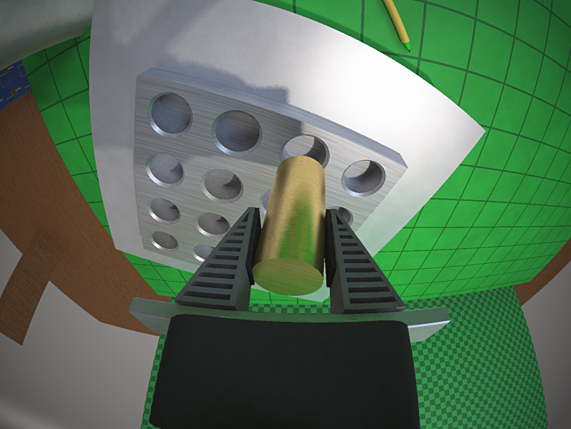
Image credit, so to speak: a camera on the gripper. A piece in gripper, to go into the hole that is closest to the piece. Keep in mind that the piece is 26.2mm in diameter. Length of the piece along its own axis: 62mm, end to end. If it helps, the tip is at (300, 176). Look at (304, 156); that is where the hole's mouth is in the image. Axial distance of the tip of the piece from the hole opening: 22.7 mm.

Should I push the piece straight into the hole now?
No. Swing the piece's tail end 5° right, pivoting on its tip. Move the piece 2.5 mm right and 1.5 mm to the far side. Then guide it straight in.

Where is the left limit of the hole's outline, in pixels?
(282, 157)

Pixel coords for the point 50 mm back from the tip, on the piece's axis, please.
(290, 253)

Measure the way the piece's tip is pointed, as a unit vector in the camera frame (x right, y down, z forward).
[0.13, -0.72, 0.68]

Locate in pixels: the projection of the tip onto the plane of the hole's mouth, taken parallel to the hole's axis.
(300, 154)
